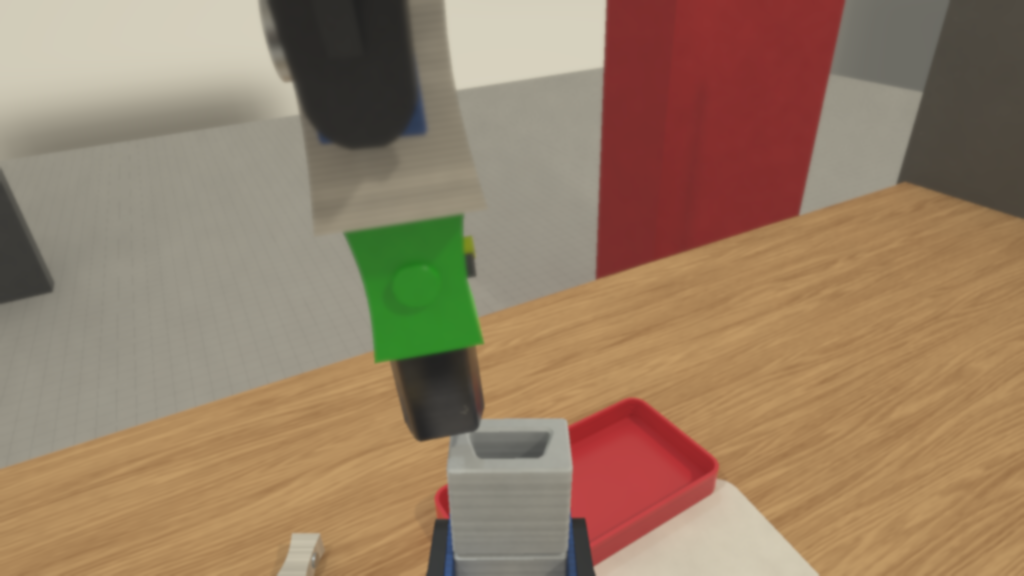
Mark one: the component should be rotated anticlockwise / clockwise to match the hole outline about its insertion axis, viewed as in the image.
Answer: clockwise
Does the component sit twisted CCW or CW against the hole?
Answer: It sits twisted 9° CCW.
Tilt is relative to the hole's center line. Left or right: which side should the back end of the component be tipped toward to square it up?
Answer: Right
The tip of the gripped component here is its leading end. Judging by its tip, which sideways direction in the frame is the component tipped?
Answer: Right
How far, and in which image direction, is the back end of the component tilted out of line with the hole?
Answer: 5° to the left
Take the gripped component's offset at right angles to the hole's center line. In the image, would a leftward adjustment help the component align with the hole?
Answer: No
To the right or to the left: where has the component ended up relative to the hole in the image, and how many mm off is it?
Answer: To the left, 9 mm
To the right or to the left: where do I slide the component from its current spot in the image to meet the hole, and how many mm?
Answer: To the right, 9 mm
